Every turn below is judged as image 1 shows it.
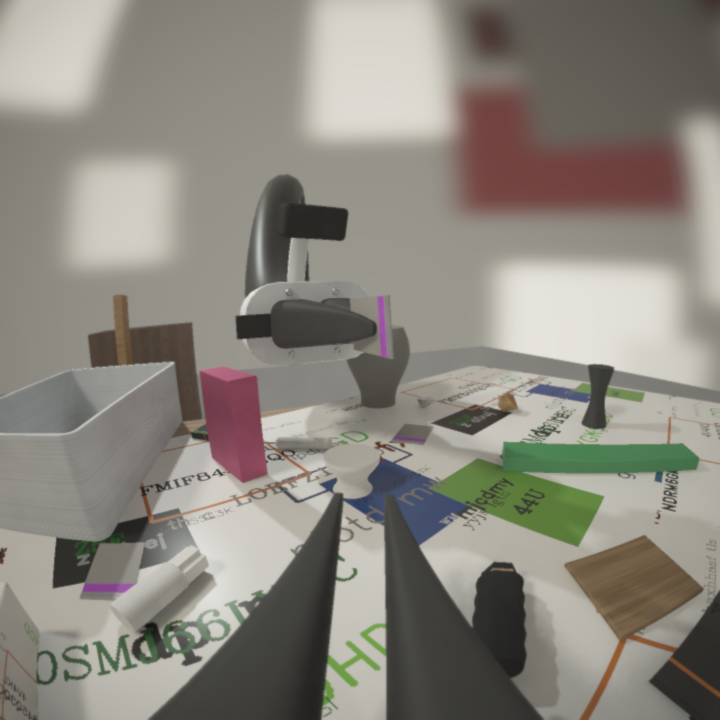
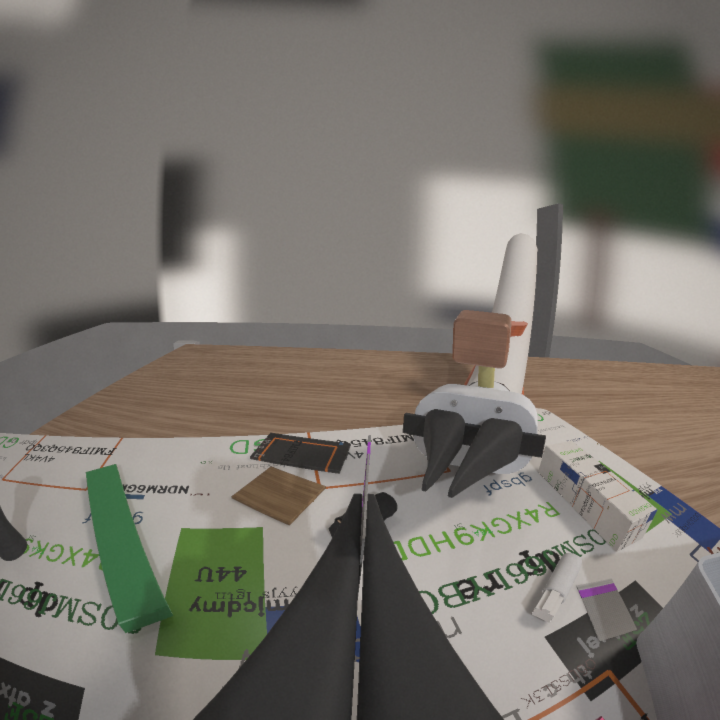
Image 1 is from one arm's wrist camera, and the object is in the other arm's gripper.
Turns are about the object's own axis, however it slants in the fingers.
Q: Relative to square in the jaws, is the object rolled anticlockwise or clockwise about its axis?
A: Anticlockwise

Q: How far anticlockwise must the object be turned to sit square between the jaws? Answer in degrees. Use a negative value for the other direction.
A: -2
